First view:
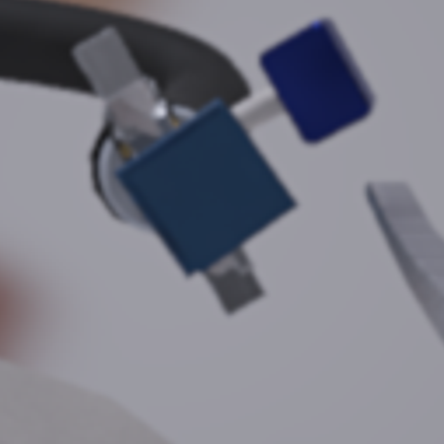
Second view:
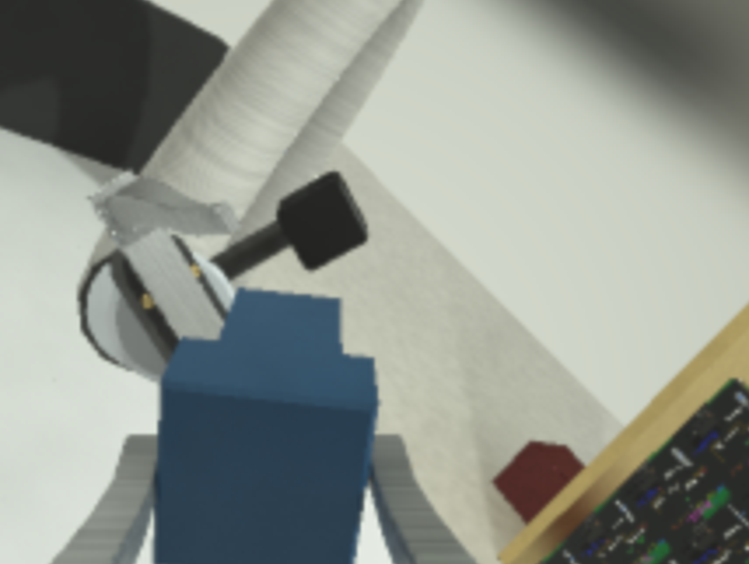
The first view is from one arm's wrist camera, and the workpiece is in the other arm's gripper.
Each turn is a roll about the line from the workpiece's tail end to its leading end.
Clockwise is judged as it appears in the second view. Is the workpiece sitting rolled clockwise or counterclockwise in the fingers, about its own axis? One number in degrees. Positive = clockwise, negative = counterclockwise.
5

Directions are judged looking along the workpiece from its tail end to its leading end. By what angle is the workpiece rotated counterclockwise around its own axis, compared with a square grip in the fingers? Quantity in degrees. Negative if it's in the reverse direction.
-5

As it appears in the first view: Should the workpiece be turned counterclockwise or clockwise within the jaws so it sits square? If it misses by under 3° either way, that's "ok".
clockwise

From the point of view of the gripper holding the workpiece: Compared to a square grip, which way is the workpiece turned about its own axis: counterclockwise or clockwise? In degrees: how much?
clockwise, 5°

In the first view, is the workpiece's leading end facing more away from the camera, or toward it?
toward
